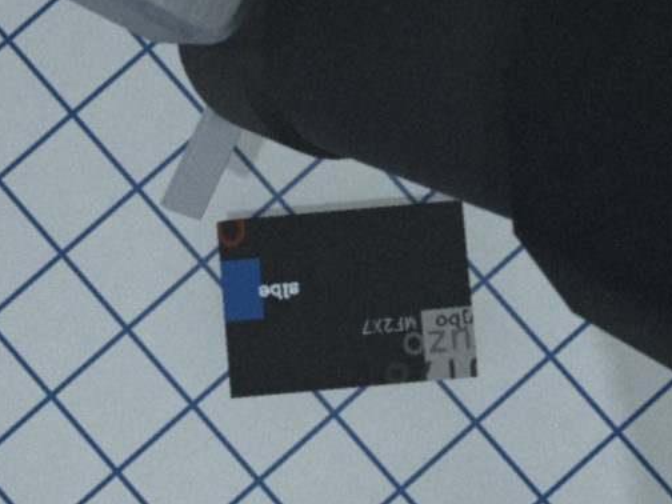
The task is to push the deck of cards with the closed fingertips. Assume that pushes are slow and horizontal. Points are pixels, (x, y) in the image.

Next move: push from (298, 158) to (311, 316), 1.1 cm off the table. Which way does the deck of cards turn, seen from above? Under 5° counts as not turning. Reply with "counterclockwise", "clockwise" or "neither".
counterclockwise
